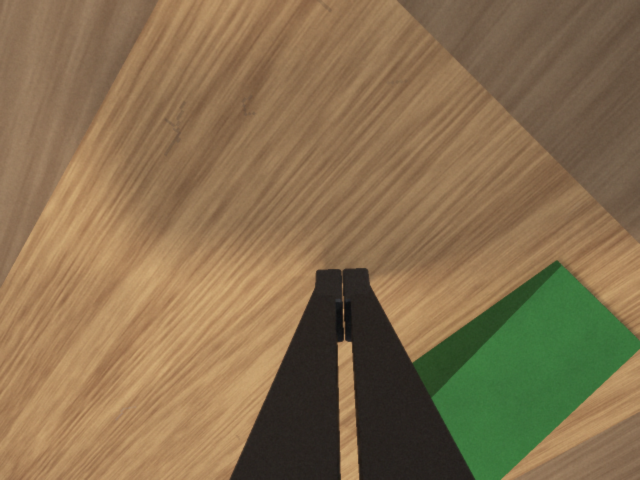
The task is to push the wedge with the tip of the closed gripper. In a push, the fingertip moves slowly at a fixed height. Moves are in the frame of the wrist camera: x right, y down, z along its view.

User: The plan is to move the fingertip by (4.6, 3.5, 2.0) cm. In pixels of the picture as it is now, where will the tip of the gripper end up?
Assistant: (479, 388)

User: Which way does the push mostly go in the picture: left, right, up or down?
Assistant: right

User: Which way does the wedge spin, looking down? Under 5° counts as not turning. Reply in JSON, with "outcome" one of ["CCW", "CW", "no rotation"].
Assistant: {"outcome": "no rotation"}
